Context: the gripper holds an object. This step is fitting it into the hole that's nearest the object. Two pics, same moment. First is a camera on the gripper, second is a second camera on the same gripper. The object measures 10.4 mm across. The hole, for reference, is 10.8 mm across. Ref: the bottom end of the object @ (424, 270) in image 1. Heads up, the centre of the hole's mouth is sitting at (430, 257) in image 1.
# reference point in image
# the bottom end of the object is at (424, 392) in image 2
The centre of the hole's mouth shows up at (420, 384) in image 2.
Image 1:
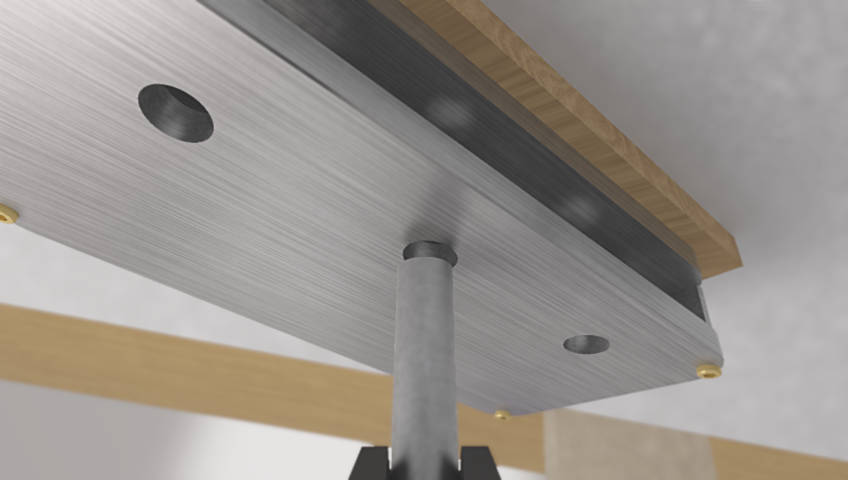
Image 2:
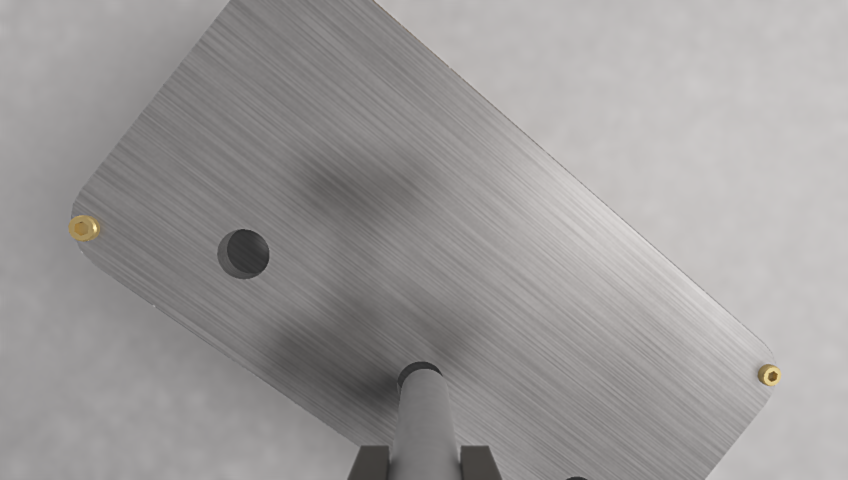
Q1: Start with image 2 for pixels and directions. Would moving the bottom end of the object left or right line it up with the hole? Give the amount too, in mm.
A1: 0.5 mm left
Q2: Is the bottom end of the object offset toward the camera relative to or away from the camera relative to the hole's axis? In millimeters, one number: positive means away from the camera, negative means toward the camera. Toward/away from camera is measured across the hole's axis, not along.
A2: 0.6
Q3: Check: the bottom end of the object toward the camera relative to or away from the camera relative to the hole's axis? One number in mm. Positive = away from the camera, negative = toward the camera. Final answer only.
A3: 0.6
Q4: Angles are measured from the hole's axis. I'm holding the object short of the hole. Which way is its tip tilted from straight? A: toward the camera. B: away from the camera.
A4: B
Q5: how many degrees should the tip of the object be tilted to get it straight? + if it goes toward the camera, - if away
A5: +7°
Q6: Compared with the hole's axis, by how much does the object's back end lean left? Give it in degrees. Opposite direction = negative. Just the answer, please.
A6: 5
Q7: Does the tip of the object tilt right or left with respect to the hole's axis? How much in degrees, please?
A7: 5° right
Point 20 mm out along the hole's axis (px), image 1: (416, 354)
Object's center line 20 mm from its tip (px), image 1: (424, 376)
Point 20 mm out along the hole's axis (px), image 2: (432, 427)
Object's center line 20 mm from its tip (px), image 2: (424, 428)
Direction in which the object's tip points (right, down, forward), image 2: [0.00, -0.01, 1.00]
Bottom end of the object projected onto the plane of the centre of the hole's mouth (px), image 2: (423, 386)
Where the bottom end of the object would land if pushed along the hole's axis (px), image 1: (427, 255)
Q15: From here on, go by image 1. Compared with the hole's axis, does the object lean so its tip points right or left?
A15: Left
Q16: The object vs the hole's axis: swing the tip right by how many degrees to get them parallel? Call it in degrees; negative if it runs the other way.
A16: 7
